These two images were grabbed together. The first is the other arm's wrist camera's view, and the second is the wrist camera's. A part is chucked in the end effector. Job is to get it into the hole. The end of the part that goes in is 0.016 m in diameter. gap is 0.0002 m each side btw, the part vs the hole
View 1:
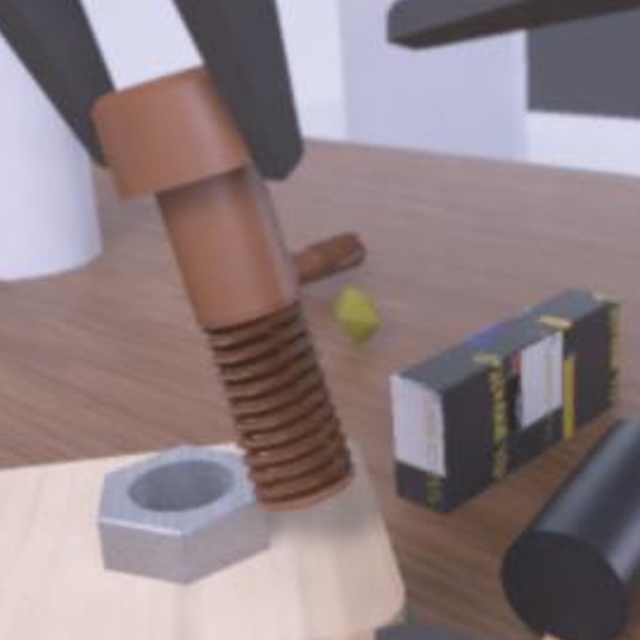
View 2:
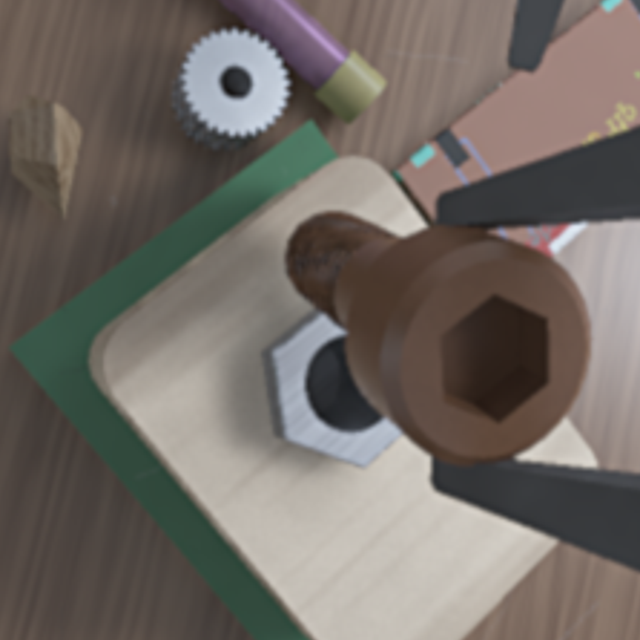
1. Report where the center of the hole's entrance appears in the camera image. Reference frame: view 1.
[181, 484]
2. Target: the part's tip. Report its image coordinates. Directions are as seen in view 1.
[306, 488]
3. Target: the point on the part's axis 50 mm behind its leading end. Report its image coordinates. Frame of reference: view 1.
[201, 159]
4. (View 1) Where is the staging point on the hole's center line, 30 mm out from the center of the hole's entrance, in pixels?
[158, 300]
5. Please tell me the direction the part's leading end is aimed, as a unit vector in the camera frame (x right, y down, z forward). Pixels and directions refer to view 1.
[0.29, 0.94, 0.18]
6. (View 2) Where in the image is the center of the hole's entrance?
[352, 383]
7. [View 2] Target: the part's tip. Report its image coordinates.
[330, 257]
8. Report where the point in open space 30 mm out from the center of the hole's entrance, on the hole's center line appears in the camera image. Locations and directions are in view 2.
[419, 391]
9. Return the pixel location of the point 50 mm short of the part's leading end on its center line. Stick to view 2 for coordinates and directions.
[451, 332]
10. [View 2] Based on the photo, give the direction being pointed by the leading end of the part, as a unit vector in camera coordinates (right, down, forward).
[-0.33, -0.21, 0.92]
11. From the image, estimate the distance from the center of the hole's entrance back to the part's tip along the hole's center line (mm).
2 mm
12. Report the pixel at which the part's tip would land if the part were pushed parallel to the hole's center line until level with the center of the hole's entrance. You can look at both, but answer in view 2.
[326, 258]
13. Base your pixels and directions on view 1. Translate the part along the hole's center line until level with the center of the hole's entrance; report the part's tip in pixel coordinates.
[307, 500]
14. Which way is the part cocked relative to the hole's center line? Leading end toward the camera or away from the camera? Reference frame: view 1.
Toward
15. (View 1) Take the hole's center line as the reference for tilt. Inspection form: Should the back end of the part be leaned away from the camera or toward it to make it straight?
The back end should be leaned 9.0° toward the camera.
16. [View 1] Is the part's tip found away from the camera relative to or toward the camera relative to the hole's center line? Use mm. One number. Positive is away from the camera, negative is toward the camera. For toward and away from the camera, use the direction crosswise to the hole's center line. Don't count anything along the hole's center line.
-10
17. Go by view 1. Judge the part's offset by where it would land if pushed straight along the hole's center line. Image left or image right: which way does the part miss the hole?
Image right
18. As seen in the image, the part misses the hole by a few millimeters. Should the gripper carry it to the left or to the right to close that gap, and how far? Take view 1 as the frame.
To the left, 19 mm
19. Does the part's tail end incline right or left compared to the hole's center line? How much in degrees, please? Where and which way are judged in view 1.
Left, 11.6°
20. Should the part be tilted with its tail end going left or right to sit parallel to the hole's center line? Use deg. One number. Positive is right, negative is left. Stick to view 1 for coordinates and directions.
11.6
